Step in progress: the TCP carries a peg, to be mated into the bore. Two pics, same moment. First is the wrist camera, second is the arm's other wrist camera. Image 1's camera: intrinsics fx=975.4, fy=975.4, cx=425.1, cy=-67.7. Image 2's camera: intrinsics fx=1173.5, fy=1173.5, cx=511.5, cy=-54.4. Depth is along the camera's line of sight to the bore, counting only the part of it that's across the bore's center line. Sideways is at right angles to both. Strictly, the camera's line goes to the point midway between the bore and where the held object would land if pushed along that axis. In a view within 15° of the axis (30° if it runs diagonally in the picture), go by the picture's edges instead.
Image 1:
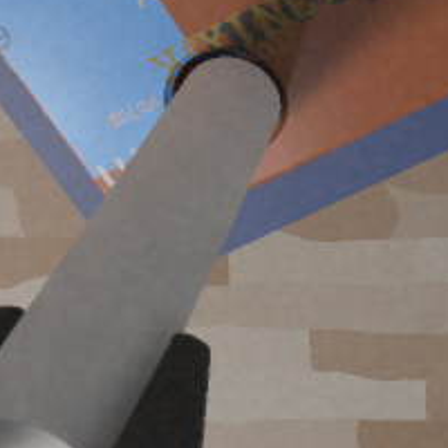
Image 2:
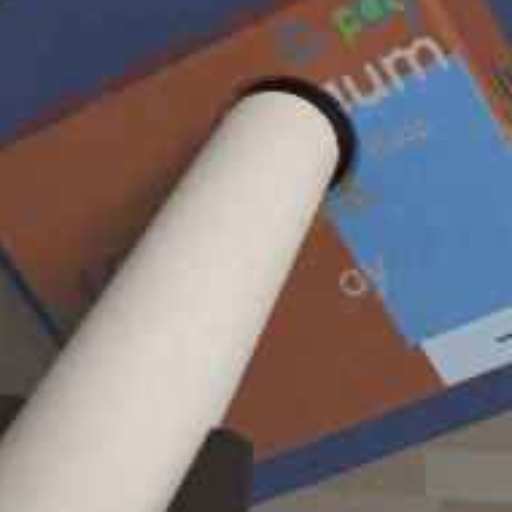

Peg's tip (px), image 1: (230, 103)
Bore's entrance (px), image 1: (225, 102)
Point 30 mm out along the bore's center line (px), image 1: (173, 216)
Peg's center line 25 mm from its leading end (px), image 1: (180, 193)
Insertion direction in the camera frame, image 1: [0.02, -0.31, 0.95]
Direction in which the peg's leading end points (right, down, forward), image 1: [0.08, -0.30, 0.95]
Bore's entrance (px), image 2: (286, 144)
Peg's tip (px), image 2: (278, 147)
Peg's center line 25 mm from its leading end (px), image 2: (217, 255)
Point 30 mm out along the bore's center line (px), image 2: (197, 274)
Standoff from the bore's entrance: 0.001 m
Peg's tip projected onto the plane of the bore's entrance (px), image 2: (279, 145)
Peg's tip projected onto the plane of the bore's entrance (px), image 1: (231, 101)
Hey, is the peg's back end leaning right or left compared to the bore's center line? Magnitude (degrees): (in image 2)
3° right
